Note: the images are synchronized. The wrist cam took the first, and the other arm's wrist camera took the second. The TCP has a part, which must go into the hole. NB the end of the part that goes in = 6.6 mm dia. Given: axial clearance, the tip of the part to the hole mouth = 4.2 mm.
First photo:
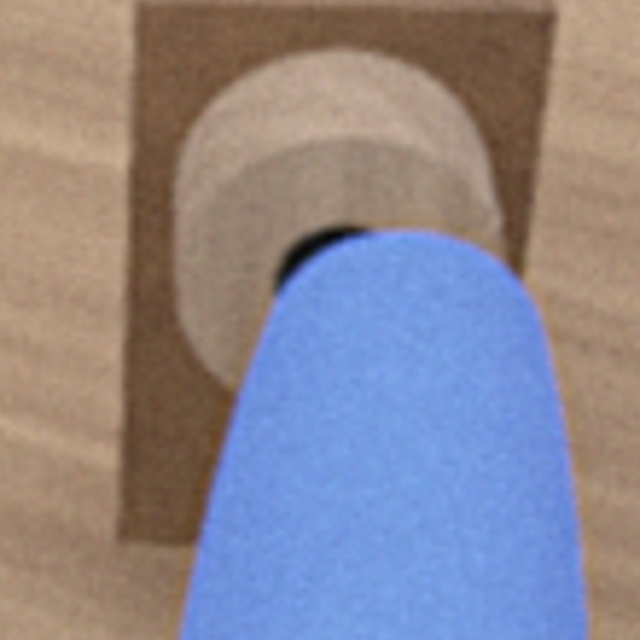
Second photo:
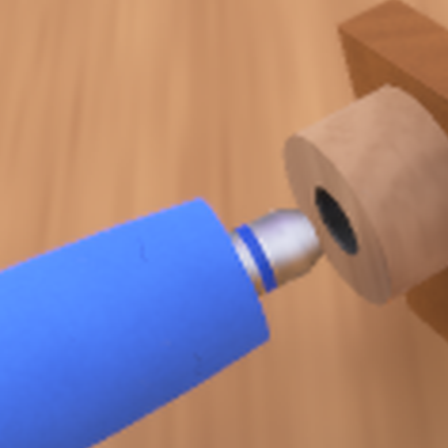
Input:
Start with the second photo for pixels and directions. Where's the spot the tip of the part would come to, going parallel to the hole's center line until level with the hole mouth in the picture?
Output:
[346, 212]
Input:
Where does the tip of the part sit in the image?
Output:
[309, 233]
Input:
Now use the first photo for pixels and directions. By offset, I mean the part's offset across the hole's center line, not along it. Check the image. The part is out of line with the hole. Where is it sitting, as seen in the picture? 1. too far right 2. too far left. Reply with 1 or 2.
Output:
1
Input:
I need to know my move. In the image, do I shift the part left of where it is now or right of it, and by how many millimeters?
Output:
Left of it, 3.8 mm
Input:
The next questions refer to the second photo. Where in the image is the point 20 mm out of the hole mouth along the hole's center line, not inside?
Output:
[155, 323]
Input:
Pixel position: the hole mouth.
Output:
[335, 221]
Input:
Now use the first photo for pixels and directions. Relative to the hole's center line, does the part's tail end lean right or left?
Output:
Left
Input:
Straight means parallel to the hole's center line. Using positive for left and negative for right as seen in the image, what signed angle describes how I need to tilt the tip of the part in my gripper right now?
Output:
6.2°
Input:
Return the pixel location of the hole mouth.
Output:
[340, 283]
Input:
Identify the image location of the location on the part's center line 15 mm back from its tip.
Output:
[399, 428]
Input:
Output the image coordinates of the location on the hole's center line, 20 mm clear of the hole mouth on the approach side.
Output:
[362, 485]
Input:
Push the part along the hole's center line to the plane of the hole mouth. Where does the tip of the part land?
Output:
[404, 238]
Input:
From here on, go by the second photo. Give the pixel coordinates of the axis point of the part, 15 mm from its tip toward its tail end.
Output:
[162, 303]
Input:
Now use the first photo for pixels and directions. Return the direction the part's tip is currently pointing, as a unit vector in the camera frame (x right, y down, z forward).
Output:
[0.16, -0.57, 0.81]
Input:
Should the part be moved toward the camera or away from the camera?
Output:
away from the camera
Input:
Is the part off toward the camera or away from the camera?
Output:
toward the camera
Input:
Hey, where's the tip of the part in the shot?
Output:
[409, 276]
